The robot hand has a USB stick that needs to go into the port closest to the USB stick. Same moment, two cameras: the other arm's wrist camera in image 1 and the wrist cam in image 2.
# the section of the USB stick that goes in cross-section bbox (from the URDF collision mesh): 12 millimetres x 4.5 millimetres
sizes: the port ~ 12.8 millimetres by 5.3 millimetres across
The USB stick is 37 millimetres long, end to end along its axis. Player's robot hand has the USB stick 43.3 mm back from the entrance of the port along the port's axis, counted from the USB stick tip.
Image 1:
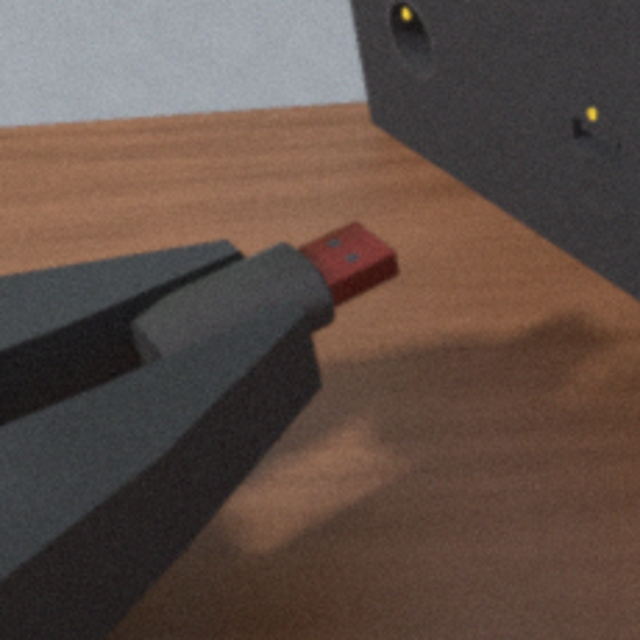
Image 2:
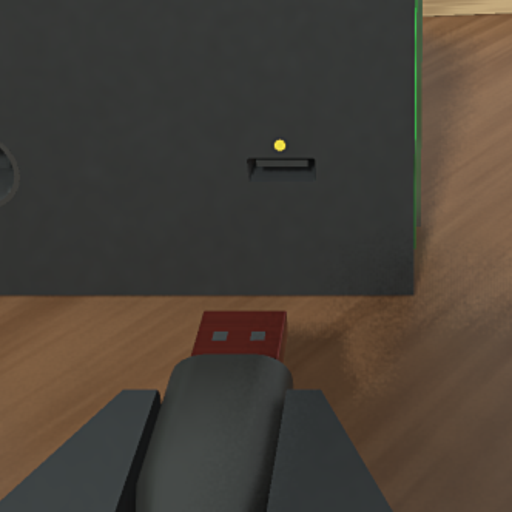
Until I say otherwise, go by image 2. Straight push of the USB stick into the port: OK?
Yes. It's lined up and straight, so push it straight in.
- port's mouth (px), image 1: (596,141)
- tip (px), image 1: (377,246)
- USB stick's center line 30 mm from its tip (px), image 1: (197,335)
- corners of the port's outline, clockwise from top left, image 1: (571,115), (620,141), (622,168), (574,141)
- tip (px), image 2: (246,321)
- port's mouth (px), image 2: (281,170)
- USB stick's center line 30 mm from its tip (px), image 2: (207,492)
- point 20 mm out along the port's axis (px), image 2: (267,231)
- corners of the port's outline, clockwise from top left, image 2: (246,157), (315,157), (316,182), (248,182)
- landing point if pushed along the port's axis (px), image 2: (281,168)
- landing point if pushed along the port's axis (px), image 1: (596,140)
